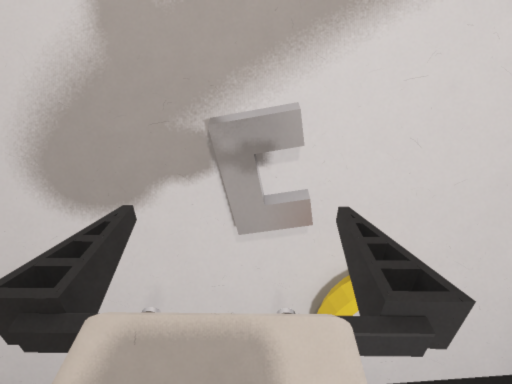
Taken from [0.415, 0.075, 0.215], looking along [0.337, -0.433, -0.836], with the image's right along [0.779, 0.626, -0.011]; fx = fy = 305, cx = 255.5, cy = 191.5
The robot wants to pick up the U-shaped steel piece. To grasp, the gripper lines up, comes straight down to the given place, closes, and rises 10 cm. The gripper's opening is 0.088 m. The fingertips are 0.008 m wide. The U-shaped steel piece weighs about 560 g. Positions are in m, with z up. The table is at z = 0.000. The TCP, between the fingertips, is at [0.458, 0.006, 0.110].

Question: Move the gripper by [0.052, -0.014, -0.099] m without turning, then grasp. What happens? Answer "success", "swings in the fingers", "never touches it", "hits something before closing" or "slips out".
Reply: hits something before closing
